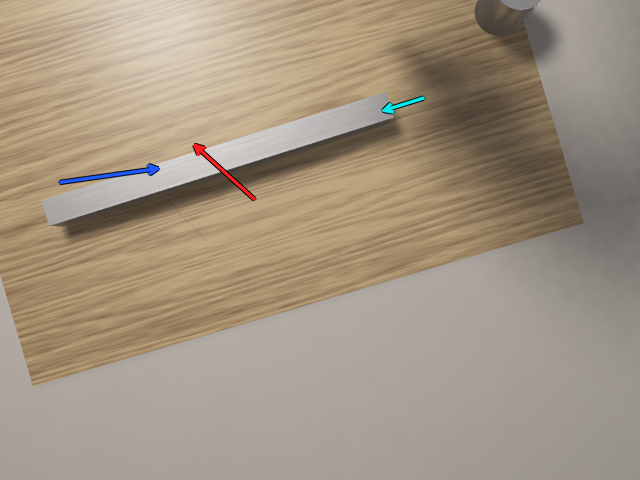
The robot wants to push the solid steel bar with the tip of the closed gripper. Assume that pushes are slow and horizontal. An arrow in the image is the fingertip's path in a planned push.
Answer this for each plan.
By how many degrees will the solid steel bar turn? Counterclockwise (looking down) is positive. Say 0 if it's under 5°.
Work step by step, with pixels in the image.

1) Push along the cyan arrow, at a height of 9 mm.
Center of mass: (220, 161)
Path: (423, 98) to (383, 110)
The line of the push goes through the center of mass.
That leaves almost no lever to turn it.
Answer: 0
